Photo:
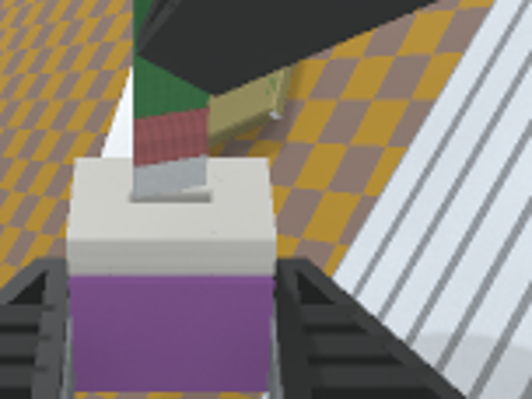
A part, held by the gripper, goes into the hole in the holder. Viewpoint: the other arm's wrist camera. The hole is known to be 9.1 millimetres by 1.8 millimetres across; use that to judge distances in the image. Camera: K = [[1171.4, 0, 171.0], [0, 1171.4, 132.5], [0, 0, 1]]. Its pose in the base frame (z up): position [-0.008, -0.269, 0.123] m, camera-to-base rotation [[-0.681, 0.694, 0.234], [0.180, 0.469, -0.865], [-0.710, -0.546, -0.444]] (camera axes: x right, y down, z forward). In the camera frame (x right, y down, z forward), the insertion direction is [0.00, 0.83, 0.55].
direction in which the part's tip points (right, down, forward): [-0.01, 0.83, 0.56]
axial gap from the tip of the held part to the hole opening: 3.8 mm

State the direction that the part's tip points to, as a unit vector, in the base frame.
[0.72, -0.09, -0.69]

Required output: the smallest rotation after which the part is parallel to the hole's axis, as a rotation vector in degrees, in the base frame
[0, 1, 0]
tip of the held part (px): (170, 189)
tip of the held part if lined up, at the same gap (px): (171, 169)

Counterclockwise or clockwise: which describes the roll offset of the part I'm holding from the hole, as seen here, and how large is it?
Counterclockwise, 18°.

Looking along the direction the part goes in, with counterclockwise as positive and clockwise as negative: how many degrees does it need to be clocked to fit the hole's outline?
-18°
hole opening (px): (171, 196)

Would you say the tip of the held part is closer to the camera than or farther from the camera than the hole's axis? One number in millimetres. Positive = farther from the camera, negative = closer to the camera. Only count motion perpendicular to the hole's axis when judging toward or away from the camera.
-3.8

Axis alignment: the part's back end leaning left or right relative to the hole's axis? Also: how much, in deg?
1° right
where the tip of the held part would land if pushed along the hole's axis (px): (170, 217)

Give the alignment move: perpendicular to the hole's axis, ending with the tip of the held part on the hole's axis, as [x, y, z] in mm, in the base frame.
[-0.8, -3.7, -0.4]
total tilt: 1°
